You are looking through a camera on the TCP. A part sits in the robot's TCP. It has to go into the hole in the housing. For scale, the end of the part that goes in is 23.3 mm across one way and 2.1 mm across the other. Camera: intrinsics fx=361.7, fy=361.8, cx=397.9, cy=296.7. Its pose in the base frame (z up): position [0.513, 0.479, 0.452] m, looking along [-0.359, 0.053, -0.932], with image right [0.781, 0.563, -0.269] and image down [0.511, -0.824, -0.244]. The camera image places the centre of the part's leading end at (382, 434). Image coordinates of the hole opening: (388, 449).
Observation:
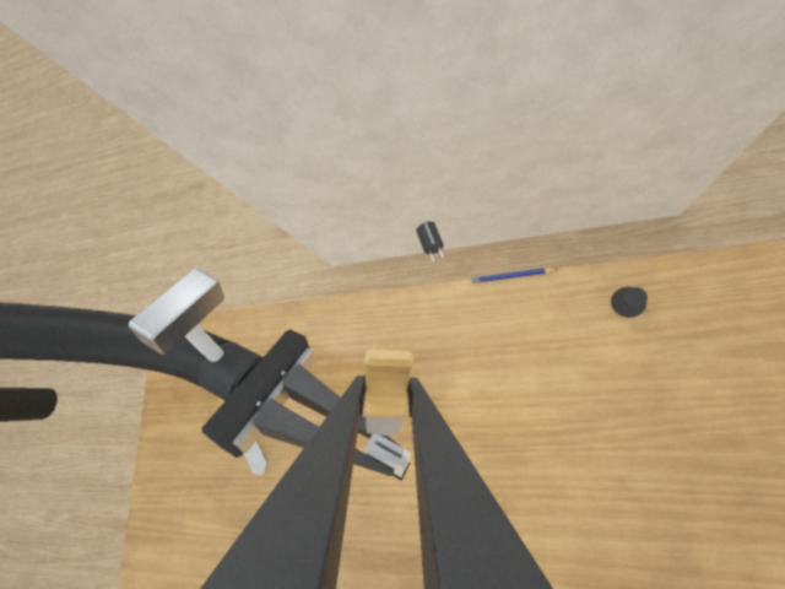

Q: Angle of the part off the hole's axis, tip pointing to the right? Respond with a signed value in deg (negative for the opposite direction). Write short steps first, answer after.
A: Tip at (382, 434)
50 mm back along its center line: (384, 412)
If it were straight, that would be at (383, 409)
The difference has a component of 1.3 px to the right
At about 1.58 px/mm, that's 1.3 / 1.58 = 0.8 mm
Its tail end leans asin(0.8 / 50) = 1° that way, so its tip points to the left
Answer: -1
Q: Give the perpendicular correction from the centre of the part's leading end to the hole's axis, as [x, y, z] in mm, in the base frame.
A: [5.9, 0.7, -0.4]
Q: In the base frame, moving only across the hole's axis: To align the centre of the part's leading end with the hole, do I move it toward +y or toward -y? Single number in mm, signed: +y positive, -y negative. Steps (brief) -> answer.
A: Move to the right ≈ 5.2 mm, along [0.80, 0.52, -0.29]
Move away from the viewer ≈ -2.8 mm, along [-0.59, 0.70, -0.40]
y: 5.2 × 0.52 + -2.8 × 0.7 = 0.7 mm
Answer: 0.7
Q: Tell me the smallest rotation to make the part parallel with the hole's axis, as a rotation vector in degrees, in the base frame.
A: [-1, -2, 1]
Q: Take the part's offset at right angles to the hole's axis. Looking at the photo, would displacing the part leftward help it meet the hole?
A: No
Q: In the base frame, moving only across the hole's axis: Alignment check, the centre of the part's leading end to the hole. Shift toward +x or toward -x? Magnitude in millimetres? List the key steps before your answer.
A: Move to the right ≈ 5.2 mm, along [0.80, 0.52, -0.29]
Move away from the viewer ≈ -2.8 mm, along [-0.59, 0.70, -0.40]
x: 5.2 × 0.8 + -2.8 × -0.59 = 5.8 mm
Answer: 5.8 mm +x
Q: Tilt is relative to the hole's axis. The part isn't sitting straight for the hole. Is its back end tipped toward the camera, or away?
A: Toward
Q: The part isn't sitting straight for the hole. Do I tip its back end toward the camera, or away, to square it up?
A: Away
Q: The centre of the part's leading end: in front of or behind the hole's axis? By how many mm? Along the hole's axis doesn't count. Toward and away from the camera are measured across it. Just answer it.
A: 2.8 mm behind
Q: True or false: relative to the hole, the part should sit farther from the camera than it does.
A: False
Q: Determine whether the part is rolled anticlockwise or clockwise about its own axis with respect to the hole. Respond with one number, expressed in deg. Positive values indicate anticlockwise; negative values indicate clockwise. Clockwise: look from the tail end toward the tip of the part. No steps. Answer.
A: 27
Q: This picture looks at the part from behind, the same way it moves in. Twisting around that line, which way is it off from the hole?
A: Counterclockwise.
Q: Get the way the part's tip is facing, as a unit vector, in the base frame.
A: [-0.04, -0.47, -0.88]
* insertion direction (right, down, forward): [-0.05, 0.62, 0.78]
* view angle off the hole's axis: 16°
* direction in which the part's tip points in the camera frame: [-0.06, 0.59, 0.81]
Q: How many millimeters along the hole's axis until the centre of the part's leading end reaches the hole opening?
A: Can't tell exactly from this far: roughly 14 to 47 mm. A closer look would help.
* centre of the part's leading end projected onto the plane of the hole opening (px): (382, 445)
